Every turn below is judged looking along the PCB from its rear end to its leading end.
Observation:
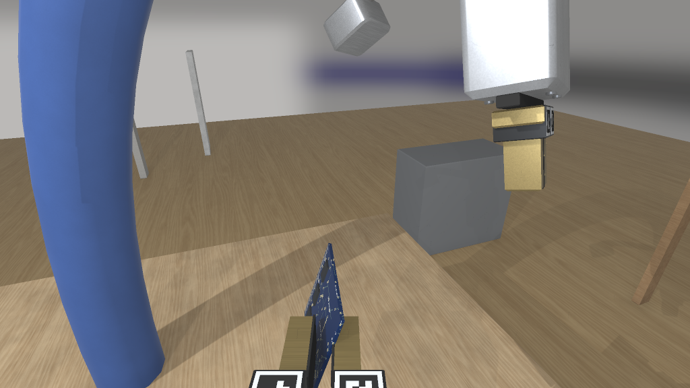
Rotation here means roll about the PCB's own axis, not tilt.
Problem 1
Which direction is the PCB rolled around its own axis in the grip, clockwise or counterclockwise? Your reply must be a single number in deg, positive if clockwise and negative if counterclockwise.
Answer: +18.4
